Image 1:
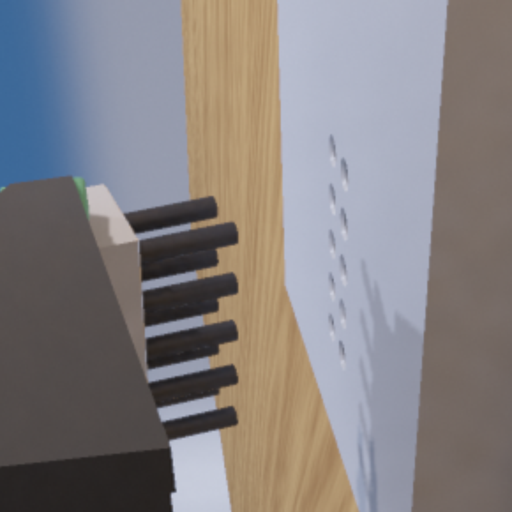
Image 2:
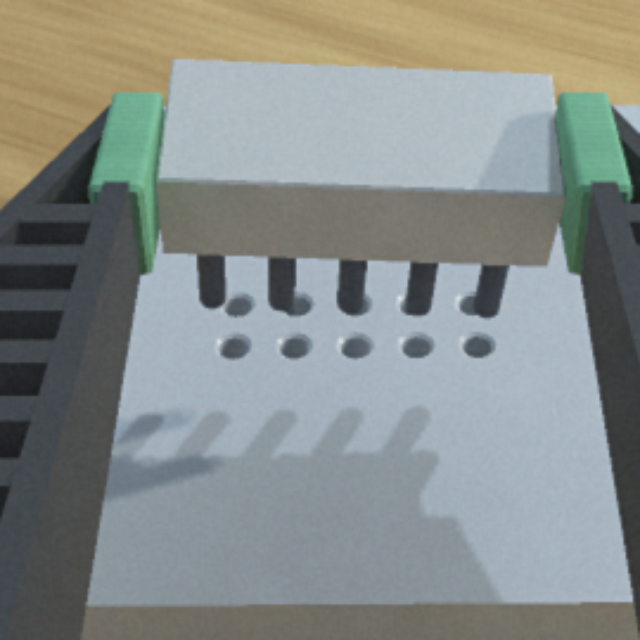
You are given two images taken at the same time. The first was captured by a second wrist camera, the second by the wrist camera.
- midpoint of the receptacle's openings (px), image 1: x=337, y=256
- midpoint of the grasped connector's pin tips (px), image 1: x=224, y=315
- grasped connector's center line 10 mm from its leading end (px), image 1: x=159, y=329
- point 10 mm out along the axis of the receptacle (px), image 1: x=272, y=265
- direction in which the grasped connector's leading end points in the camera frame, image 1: [0.97, -0.21, 0.13]
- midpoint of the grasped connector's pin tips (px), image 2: x=350, y=274
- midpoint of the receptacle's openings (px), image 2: x=355, y=324
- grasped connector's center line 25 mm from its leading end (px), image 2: x=361, y=136
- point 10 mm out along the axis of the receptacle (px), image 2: x=355, y=267
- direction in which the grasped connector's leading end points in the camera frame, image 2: [-0.05, 0.65, 0.76]
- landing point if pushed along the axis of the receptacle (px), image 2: x=351, y=386
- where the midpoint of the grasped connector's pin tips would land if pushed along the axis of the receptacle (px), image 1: x=354, y=299

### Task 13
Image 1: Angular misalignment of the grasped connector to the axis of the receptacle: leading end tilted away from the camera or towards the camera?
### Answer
away

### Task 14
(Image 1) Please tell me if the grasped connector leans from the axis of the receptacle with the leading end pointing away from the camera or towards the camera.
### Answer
away

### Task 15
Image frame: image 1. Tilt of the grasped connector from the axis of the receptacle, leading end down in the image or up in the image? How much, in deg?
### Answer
up, 5 degrees

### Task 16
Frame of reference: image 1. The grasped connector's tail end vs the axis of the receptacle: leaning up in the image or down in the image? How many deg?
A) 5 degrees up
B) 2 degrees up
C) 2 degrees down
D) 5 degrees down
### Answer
D

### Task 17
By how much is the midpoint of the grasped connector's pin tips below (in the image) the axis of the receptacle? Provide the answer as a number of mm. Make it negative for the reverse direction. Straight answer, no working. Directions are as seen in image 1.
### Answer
6.7

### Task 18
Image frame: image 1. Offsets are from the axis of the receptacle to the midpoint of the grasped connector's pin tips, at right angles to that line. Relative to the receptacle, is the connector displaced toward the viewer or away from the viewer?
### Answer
Toward the viewer

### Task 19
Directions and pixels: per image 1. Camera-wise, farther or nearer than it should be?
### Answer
Nearer

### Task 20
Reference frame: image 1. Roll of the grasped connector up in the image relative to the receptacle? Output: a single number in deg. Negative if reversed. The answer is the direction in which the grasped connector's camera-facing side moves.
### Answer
0

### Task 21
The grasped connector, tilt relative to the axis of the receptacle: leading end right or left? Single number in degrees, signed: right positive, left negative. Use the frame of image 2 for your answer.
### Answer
-3

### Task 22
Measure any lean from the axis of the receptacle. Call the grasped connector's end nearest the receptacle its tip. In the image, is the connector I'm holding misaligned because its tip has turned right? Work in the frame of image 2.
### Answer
No
